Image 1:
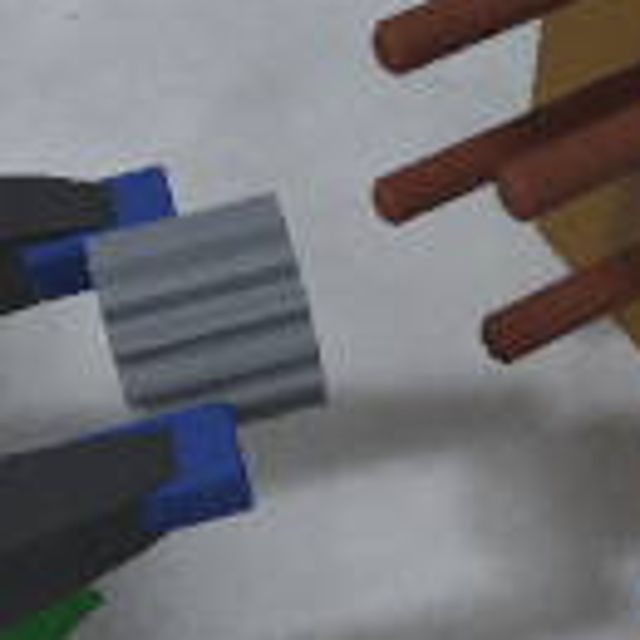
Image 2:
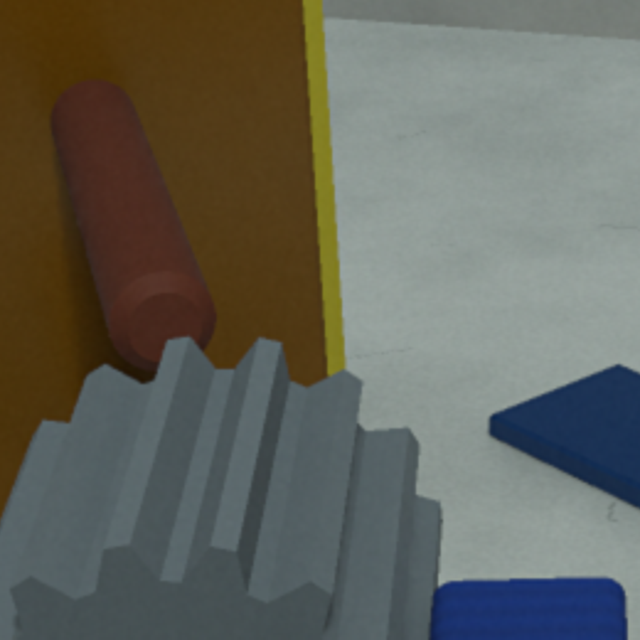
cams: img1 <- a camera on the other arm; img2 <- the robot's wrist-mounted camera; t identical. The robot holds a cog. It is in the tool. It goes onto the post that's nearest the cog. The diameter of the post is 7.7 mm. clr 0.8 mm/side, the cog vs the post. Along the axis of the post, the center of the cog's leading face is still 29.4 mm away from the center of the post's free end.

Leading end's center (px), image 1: (300, 299)
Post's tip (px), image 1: (507, 197)
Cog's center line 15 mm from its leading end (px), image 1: (177, 331)
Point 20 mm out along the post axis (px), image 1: (368, 261)
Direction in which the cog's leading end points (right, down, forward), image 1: [0.96, -0.26, 0.09]
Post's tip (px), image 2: (165, 327)
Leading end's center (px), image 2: (228, 526)
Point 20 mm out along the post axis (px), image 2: (205, 444)
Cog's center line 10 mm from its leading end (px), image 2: (206, 622)
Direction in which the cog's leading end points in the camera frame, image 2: [0.00, -0.32, 0.95]
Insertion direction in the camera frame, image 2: [-0.28, -0.23, 0.93]
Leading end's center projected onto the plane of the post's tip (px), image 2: (165, 343)
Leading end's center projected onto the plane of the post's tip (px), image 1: (506, 204)
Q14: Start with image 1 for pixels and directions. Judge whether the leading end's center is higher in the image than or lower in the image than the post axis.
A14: Lower
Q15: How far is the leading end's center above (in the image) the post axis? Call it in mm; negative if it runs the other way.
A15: -0.6
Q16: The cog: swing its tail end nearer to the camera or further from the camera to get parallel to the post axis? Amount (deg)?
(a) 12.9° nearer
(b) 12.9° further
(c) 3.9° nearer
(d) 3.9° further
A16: a
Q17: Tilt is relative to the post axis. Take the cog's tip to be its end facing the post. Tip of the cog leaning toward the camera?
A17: Yes
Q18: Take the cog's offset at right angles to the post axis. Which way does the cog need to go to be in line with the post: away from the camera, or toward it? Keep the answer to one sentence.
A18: It needs to go toward the camera.
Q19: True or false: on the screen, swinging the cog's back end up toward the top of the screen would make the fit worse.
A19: True
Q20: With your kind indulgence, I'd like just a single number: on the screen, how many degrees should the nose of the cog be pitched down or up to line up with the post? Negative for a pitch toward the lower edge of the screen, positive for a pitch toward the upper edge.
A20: +10.4°
